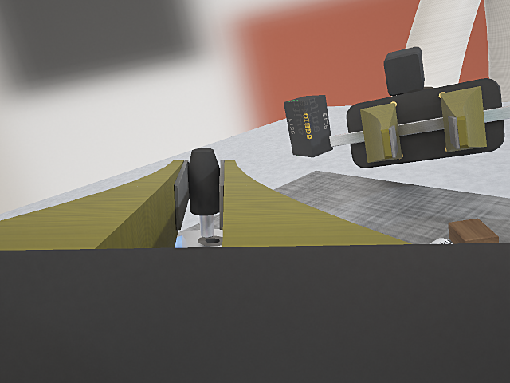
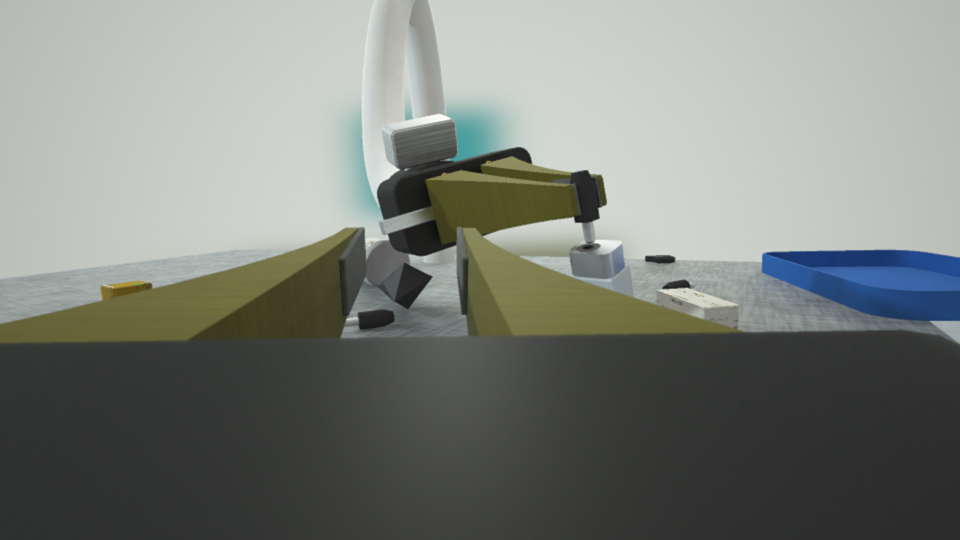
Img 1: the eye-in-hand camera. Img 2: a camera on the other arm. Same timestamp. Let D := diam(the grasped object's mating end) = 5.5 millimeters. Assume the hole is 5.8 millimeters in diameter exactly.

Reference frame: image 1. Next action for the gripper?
Tilt the grasped object's rear end 4° to the right and 5° away from the viewer, pivoting on its leading end. Shift the grasped object 2 mm to the right. Then slide it straight in.
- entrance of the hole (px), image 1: (212, 240)
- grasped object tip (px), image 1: (207, 236)
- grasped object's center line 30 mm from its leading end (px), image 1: (203, 161)
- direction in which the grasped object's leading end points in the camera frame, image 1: [0.02, 0.95, 0.31]
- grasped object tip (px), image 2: (590, 242)
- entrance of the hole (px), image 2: (588, 247)
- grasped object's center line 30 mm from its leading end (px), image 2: (581, 180)
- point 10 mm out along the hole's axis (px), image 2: (585, 227)
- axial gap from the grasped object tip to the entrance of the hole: 2 mm
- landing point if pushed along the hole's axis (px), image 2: (591, 245)
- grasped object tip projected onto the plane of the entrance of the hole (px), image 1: (207, 240)
